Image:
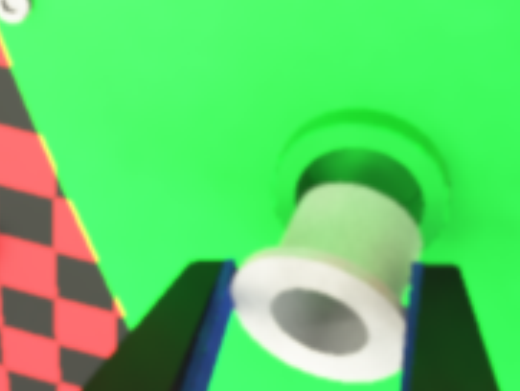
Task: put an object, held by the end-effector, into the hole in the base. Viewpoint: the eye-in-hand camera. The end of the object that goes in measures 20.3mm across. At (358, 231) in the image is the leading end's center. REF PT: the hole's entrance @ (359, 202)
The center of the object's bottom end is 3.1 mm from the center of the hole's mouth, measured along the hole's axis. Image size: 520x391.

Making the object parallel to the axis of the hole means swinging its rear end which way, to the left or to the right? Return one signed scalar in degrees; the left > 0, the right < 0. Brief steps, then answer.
Leading end at (358, 231)
10 mm back along its center line: (338, 278)
If it were straight, that would be at (351, 272)
The difference has a component of 11.9 px to the left
At about 6.76 px/mm, that's 11.9 / 6.76 = 1.8 mm
Its rear end leans asin(1.8 / 10) = 10° that way, so its leading end points to the right
Answer: -10

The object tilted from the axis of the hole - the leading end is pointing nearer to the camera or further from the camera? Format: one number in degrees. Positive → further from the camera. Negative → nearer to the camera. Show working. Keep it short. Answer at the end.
Leading end at (358, 231)
10 mm back along its center line: (338, 278)
If it were straight, that would be at (351, 272)
The difference has a component of 10.2 px further from the camera
At about 5.12 px/mm, that's 10.2 / 5.12 = 2.0 mm
Its rear end leans asin(2.0 / 10) = 12° that way, so its leading end points nearer to the camera
Answer: -12

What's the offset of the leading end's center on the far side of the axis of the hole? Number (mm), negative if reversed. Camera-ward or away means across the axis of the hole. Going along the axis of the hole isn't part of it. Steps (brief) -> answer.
Leading end at (358, 231), hole at (359, 202)
Gap along the axis ≈ 3.1 mm
Pushed straight in, it lands at (361, 219)
Its miss has a component of 16.9 px further from the camera
Scale that way ≈ 5.1 px/mm
Offset = 16.9 / 5.1 = 3.3 mm
Answer: 3.3
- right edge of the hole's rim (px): (423, 214)
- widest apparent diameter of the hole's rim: 131 px
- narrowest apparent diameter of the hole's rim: 105 px
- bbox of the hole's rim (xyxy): [294, 146, 424, 253]
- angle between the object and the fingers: 15°
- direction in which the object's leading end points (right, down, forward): [0.22, -0.62, 0.76]
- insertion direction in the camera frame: [0.00, -0.50, 0.87]
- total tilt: 15°
